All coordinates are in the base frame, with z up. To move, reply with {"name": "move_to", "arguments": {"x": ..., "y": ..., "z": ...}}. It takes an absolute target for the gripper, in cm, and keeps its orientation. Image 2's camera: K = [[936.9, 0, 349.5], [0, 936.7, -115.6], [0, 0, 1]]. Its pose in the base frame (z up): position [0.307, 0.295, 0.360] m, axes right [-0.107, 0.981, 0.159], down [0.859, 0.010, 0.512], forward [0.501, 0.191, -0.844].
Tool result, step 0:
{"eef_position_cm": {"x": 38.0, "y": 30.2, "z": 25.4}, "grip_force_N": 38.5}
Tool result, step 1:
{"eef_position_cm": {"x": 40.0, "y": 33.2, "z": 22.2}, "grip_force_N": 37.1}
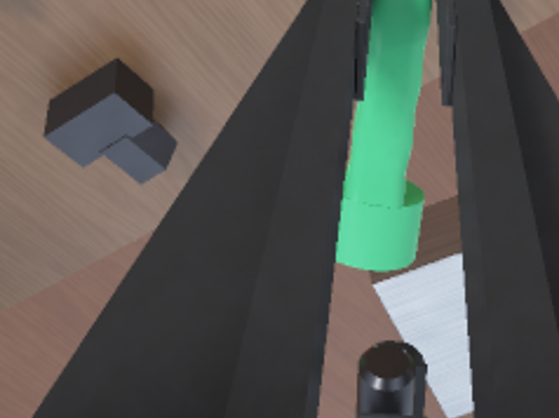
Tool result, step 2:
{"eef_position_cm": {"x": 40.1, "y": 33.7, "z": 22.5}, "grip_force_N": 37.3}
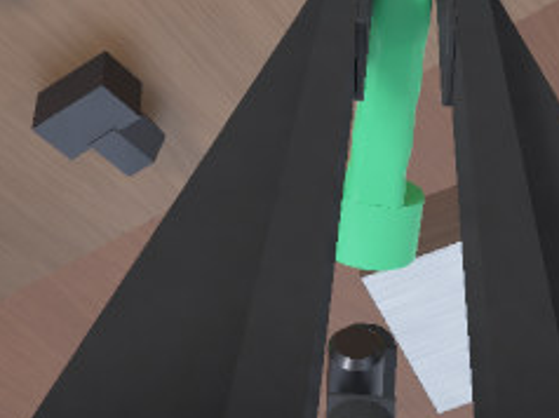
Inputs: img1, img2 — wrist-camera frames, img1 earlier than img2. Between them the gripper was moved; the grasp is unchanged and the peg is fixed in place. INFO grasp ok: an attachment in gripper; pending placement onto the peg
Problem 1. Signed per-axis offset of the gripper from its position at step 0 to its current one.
{"x": 2.1, "y": 3.5, "z": -2.9}

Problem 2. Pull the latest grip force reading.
37.3 N
